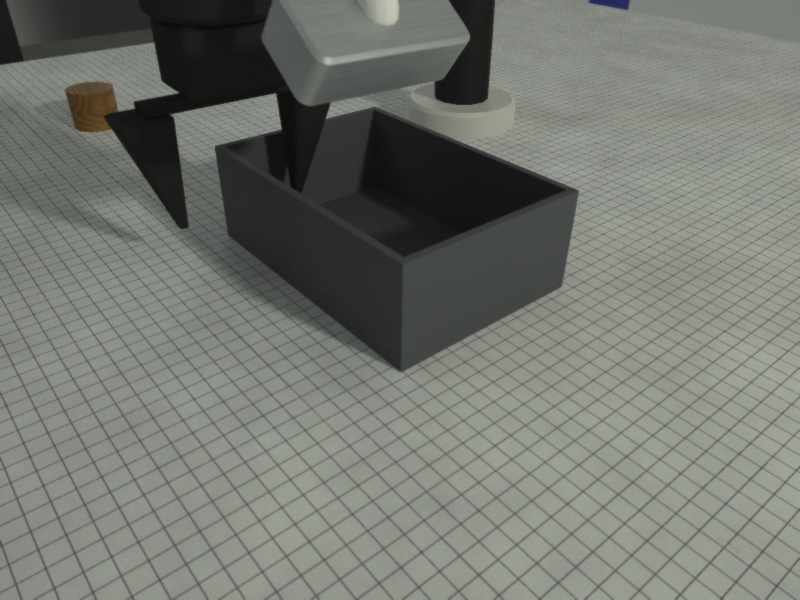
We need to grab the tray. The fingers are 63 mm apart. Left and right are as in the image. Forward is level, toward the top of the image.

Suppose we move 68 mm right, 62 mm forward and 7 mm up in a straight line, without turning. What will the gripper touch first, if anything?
The tray
